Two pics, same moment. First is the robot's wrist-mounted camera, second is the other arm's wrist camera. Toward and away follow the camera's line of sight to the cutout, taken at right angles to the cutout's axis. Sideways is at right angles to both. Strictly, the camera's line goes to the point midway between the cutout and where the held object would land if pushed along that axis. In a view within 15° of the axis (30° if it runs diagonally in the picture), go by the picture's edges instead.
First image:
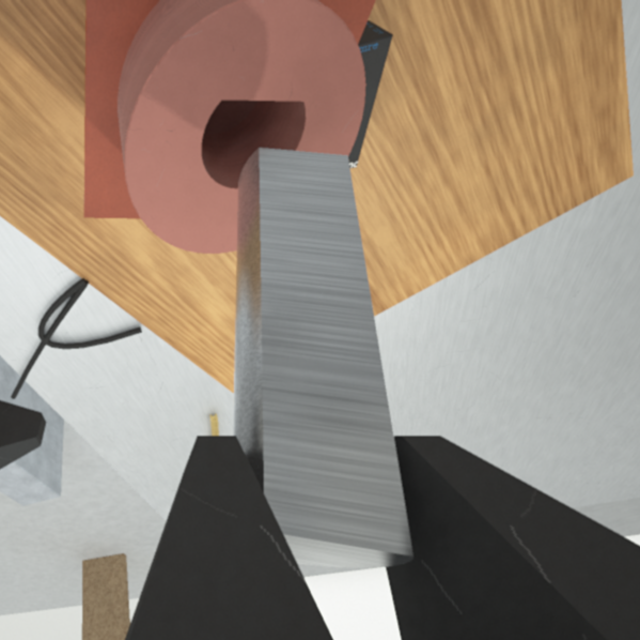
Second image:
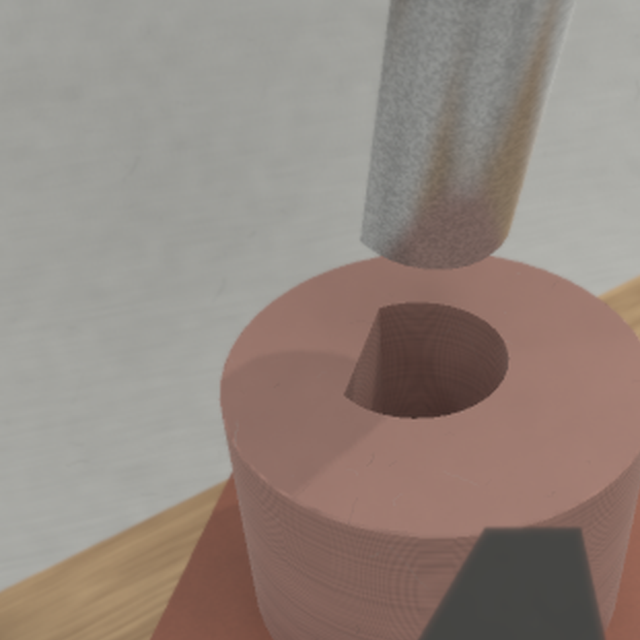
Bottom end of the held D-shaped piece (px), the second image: [426, 204]
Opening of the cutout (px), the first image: [252, 137]
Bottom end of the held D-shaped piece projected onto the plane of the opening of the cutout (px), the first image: [265, 140]
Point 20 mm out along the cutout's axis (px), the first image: [272, 172]
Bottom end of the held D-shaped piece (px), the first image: [290, 179]
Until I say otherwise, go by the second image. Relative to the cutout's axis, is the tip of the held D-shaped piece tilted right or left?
Left
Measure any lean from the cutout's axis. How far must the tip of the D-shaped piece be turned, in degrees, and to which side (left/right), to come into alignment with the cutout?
8 degrees, right
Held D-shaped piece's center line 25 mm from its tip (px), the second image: [459, 30]
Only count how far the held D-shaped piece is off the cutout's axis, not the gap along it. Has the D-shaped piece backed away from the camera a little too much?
Yes
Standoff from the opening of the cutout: 22.1 mm
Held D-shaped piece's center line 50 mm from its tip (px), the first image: [302, 361]
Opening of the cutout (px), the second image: [417, 356]
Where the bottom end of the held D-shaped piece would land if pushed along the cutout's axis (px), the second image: [426, 341]
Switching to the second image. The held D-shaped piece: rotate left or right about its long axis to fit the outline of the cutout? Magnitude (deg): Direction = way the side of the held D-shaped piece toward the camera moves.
Left, 1 degree
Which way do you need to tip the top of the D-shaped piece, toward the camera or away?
away
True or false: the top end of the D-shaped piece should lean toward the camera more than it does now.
False
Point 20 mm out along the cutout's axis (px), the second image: [416, 234]
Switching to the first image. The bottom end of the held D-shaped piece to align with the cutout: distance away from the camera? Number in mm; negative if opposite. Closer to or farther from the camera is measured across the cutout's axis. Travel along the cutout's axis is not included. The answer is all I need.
-3.0
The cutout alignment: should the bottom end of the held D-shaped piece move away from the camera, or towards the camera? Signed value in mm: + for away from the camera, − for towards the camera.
-3.0
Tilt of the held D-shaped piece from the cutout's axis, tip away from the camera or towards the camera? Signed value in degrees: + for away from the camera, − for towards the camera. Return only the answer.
0
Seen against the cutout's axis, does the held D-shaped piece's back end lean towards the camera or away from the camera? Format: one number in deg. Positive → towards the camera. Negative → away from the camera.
0
